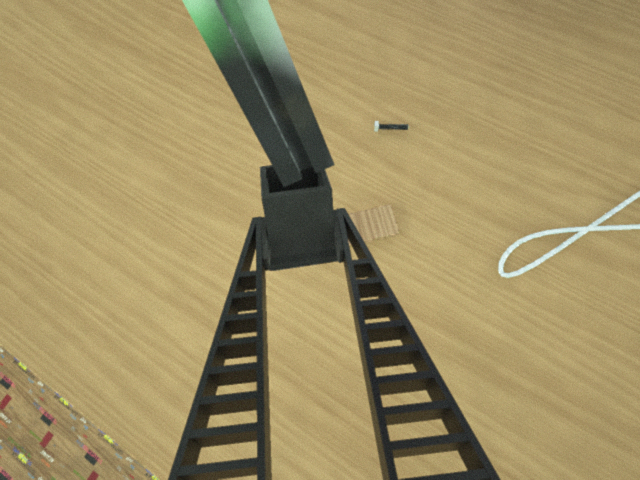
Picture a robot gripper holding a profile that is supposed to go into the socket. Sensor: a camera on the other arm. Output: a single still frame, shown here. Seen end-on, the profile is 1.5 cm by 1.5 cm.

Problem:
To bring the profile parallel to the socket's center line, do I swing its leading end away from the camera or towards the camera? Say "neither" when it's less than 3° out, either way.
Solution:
towards
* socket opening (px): [293, 176]
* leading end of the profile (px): [304, 162]
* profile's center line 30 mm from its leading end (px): [257, 60]
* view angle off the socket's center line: 62°
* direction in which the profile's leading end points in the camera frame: [0.36, 0.66, 0.66]
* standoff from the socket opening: 3.6 mm
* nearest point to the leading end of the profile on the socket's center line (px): [292, 164]
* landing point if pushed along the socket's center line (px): [306, 173]
